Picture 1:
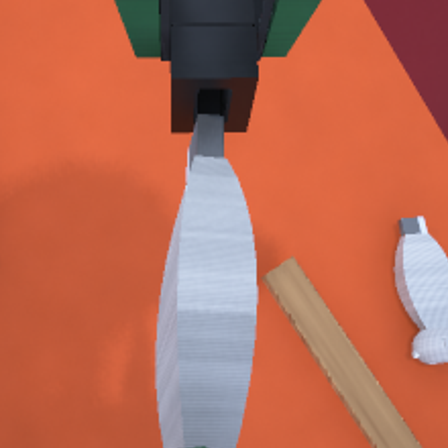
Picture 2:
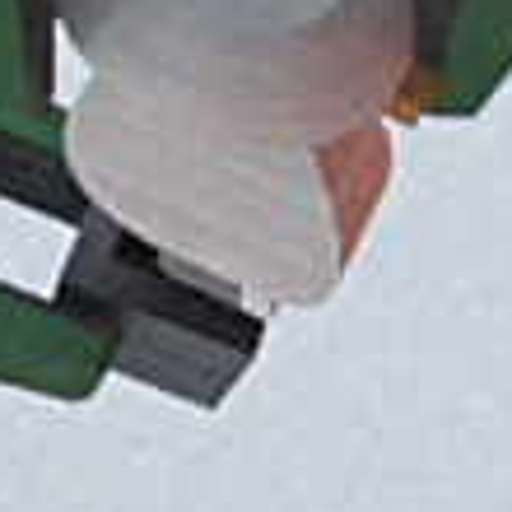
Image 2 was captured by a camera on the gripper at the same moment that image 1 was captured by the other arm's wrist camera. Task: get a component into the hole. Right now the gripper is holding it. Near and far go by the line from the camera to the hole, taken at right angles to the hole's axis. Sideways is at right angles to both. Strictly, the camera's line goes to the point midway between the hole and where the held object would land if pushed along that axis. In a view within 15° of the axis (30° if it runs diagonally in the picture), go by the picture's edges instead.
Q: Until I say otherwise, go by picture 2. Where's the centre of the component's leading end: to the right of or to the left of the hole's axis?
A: right
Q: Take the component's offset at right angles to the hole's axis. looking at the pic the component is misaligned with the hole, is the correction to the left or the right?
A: to the left
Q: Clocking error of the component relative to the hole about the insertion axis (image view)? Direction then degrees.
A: CW 7 deg
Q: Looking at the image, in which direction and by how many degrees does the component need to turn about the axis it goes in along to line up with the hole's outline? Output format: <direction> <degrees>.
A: counterclockwise 7
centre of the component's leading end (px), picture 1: (204, 134)
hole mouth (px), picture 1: (211, 107)
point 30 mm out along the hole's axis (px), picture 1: (218, 288)
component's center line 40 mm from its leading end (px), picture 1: (201, 373)
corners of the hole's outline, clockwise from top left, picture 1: (198, 90), (229, 90), (224, 122), (196, 123)
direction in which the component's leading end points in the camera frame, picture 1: [-0.02, -0.79, 0.62]
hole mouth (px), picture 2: (179, 260)
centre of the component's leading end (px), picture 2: (225, 279)
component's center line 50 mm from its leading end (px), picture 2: (230, 66)
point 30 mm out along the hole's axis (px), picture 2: (236, 154)
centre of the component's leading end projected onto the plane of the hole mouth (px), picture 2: (220, 287)
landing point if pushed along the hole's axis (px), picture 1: (204, 119)
